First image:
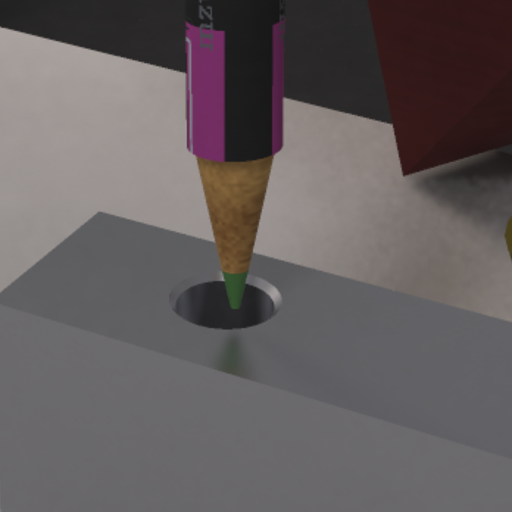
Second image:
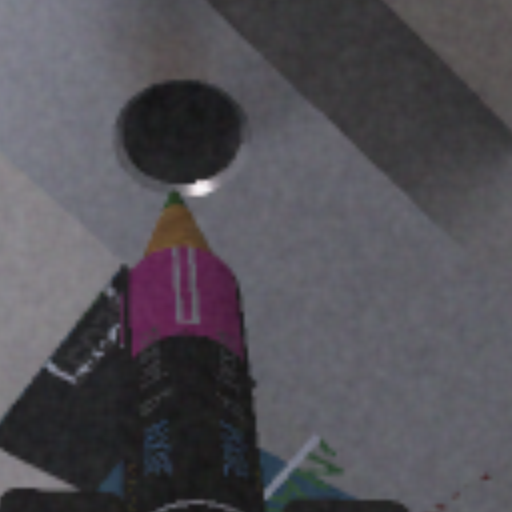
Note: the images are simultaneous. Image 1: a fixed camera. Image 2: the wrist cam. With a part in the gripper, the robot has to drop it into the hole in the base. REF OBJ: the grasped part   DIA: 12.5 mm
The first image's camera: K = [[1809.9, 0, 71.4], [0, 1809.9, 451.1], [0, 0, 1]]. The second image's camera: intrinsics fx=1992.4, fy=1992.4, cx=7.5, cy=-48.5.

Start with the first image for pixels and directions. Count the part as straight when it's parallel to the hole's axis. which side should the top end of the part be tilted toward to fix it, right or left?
right

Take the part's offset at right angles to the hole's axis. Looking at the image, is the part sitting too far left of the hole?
No

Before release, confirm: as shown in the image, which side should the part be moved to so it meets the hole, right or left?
Left

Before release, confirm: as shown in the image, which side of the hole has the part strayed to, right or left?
Right

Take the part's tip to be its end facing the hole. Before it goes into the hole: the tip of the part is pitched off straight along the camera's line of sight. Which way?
Toward the lens

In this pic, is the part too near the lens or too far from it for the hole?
Too near

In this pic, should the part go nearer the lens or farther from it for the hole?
Farther

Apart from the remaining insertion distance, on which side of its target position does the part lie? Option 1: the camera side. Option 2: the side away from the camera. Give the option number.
1
